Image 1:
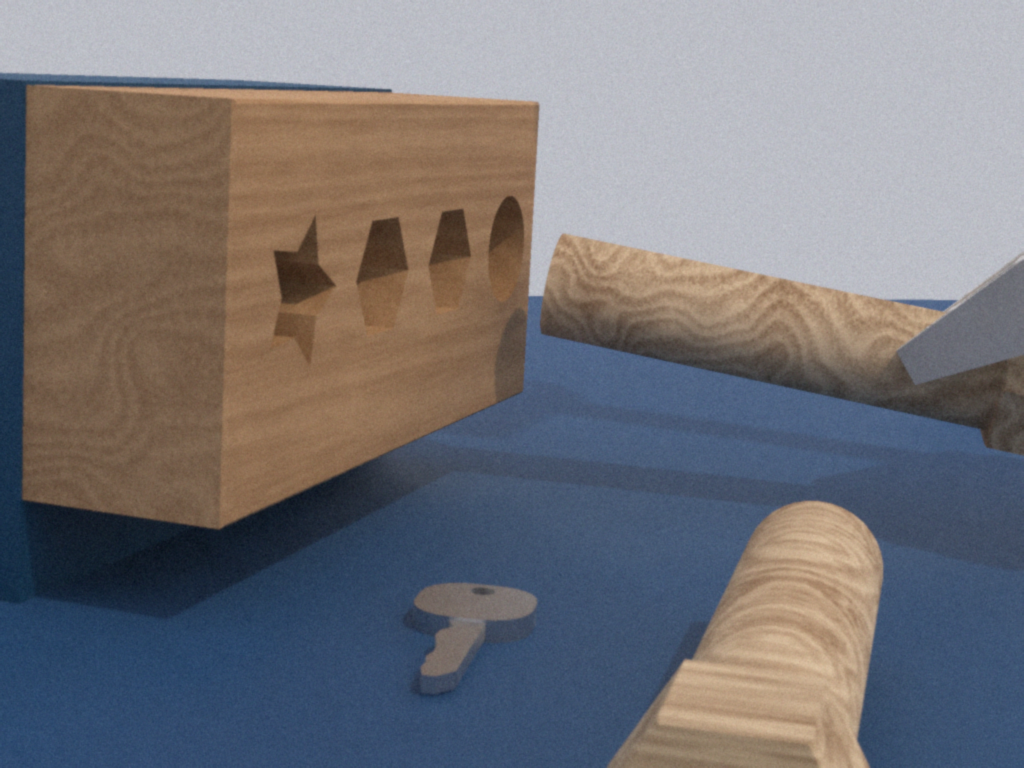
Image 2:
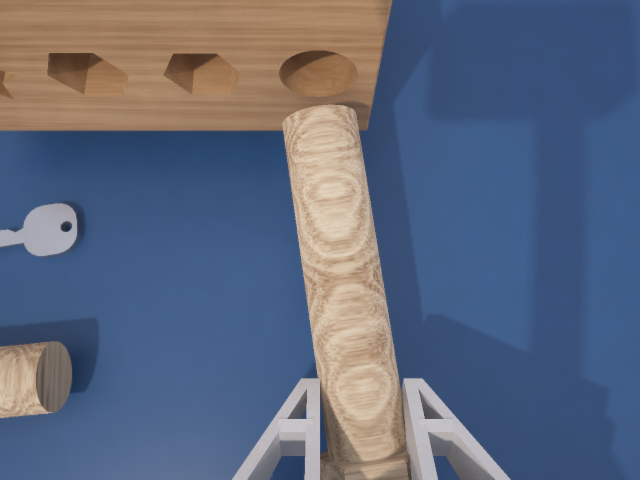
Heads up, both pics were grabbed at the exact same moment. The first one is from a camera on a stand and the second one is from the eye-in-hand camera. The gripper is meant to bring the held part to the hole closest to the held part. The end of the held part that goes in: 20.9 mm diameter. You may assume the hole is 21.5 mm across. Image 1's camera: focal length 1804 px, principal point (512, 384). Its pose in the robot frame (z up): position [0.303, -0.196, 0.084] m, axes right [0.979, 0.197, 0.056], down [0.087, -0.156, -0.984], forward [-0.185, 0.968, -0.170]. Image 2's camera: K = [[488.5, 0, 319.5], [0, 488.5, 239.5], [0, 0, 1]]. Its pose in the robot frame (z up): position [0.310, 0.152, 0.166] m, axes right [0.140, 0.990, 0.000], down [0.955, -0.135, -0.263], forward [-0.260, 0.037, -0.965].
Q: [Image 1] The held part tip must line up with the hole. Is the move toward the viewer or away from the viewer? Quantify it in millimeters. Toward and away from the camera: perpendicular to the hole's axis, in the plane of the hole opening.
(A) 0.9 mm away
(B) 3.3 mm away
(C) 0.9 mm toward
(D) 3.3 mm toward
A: C

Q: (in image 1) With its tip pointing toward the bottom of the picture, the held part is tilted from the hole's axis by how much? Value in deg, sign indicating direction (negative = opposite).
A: -7

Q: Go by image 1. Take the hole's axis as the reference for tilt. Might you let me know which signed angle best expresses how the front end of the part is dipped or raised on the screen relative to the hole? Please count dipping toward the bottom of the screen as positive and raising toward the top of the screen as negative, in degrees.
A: -7°

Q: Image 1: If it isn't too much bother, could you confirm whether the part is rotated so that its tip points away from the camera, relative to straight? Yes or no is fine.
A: No

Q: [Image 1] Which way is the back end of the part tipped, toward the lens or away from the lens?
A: Away from the lens
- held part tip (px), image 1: (553, 283)
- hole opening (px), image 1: (506, 248)
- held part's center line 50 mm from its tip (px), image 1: (798, 335)
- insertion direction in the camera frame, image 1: [-0.94, -0.11, 0.32]
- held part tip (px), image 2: (319, 120)
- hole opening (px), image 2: (318, 75)
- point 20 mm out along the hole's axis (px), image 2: (318, 142)
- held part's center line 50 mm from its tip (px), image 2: (346, 298)
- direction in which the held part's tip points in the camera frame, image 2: [-0.14, -0.98, 0.13]
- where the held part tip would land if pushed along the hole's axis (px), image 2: (319, 88)
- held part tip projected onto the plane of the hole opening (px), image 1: (505, 279)

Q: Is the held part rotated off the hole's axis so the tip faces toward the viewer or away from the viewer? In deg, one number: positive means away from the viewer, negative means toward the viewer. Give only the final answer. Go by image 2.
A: -8

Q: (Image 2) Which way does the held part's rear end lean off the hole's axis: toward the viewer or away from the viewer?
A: away

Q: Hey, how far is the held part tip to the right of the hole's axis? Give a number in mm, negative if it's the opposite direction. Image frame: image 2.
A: 0.3

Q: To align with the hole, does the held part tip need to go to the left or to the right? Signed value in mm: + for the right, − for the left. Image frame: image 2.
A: -0.3
